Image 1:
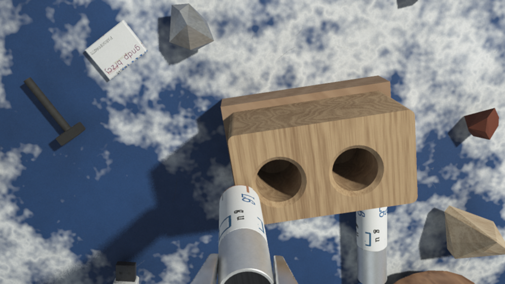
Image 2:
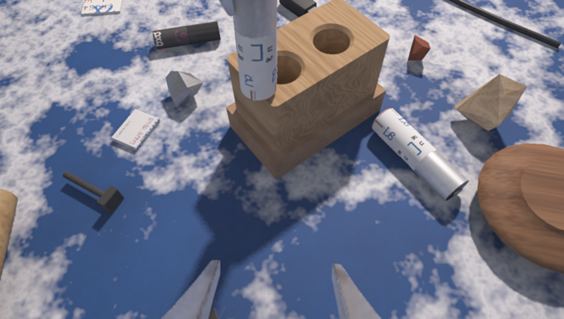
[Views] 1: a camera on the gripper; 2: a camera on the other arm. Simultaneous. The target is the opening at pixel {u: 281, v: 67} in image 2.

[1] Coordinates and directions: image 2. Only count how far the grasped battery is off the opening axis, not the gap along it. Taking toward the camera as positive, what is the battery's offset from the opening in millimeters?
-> 15.6 mm
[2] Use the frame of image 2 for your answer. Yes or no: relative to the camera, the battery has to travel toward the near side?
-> No
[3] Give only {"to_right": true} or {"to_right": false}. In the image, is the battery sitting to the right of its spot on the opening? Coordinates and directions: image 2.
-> {"to_right": false}
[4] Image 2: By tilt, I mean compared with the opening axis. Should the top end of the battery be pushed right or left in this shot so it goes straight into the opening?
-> Left.
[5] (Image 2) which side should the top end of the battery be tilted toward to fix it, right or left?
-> left
